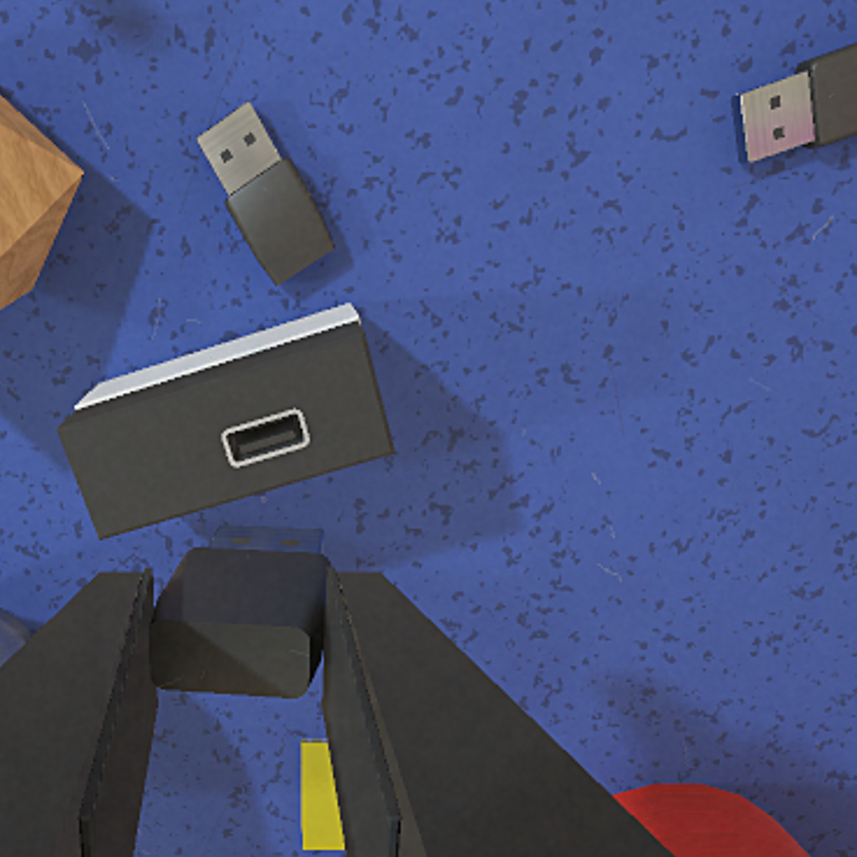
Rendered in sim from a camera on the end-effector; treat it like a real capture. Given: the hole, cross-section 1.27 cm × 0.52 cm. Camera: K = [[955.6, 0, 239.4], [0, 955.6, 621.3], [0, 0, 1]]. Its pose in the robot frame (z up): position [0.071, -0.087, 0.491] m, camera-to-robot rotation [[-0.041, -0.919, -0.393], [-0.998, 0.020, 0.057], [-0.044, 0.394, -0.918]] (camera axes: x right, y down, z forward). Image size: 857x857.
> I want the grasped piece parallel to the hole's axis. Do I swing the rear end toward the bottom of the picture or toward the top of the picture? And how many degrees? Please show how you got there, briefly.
Tip at (271, 545)
30 mm back along its center line: (229, 655)
If it were straight, that would be at (266, 659)
The difference has a component of 2.1 px toward the top of the picture
At about 10.67 px/mm, that's 2.1 / 10.67 = 0.2 mm
Its rear end leans asin(0.2 / 30) = 0° that way
Answer: 0°
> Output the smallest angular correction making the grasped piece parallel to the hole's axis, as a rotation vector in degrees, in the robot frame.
[6, -1, 0]
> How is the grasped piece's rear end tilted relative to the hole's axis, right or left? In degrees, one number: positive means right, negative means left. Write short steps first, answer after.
Tip at (271, 545)
30 mm back along its center line: (229, 655)
If it were straight, that would be at (266, 659)
The difference has a component of 36.4 px left
At about 11.8 px/mm, that's 36.4 / 11.8 = 3.1 mm
Its rear end leans asin(3.1 / 30) = 6° that way, so its tip points right
Answer: -6
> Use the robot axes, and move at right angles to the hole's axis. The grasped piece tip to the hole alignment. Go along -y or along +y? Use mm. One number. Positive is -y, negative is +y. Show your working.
Move right ≈ -1.8 mm, along [-0.04, -1.00, 0.00]
Move toward the bottom of the picture ≈ 0.4 mm, along [-1.00, 0.04, 0.00]
y: -1.8 × -1.0 + 0.4 × 0.04 = 1.8 mm
Answer: -1.8
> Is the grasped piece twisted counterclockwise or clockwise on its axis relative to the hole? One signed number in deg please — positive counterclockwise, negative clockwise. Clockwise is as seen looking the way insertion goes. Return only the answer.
-18
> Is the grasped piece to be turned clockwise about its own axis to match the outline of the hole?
no
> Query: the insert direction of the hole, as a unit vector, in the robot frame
[0.00, 0.00, -1.00]
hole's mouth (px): (265, 438)
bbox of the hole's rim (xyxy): [225, 412, 306, 463]
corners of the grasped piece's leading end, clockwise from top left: (218, 523), (324, 528), (323, 566), (219, 561)
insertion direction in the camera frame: [0.04, -0.39, 0.92]
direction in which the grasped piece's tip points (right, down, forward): [0.15, -0.38, 0.91]
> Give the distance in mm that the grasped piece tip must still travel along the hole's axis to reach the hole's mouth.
Can't tell exactly when looking along the axis: roughly 55 to 73 mm. A look from the side would settle it.
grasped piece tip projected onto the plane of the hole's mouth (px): (276, 435)
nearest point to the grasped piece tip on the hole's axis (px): (255, 548)
